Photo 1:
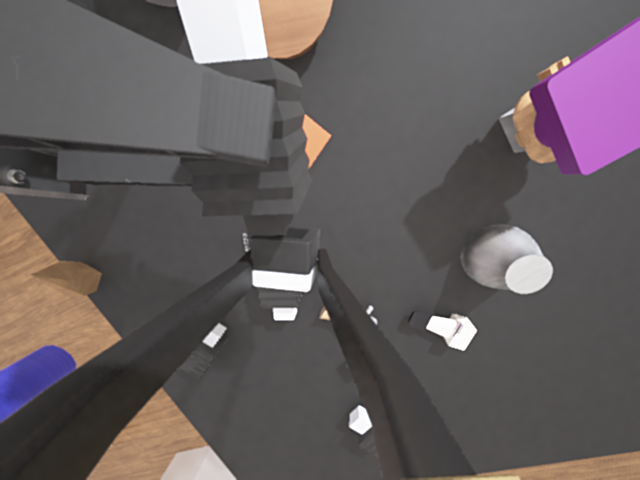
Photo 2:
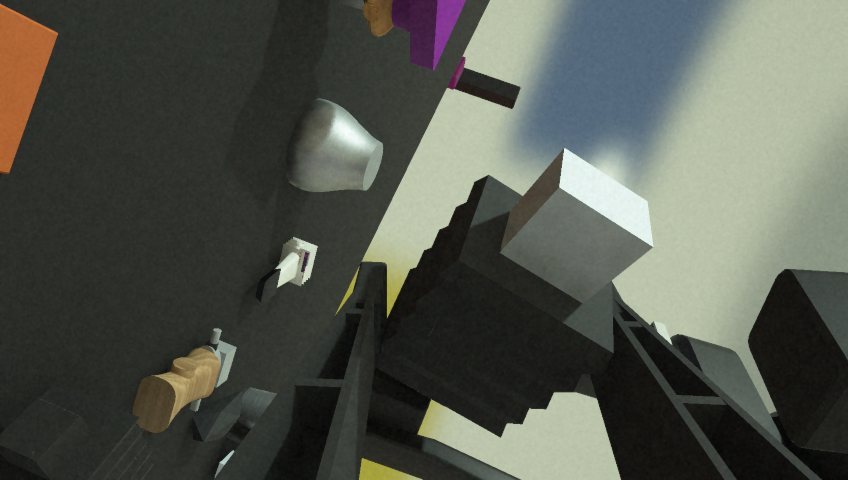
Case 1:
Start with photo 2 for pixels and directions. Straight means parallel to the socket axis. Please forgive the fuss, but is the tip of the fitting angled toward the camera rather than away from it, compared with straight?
No

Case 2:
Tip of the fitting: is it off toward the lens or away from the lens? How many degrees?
Away from the lens, 5.9°

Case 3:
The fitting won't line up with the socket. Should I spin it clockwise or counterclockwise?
Spin it 2.7° clockwise.

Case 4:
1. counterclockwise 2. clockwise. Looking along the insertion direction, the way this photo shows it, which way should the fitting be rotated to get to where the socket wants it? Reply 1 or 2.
2

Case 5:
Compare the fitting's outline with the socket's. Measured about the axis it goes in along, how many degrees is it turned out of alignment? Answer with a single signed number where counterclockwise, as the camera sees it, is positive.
+2.7 degrees

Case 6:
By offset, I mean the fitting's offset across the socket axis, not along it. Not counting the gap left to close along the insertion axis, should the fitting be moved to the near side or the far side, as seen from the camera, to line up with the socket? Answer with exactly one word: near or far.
far

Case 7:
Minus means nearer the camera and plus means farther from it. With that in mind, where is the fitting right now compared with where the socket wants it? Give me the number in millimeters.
-5 mm

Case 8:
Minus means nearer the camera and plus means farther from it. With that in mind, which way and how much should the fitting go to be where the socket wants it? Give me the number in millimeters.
+5 mm

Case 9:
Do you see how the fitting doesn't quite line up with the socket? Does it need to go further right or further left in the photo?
It needs to go further left.

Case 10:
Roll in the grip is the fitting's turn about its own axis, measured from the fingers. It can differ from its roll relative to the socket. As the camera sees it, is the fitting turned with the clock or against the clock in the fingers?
with

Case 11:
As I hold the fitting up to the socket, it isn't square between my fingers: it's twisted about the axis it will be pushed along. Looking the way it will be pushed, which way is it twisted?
Clockwise

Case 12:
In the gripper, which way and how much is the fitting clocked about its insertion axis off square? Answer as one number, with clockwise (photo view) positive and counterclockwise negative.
15.8°

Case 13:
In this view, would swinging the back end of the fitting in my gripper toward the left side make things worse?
No
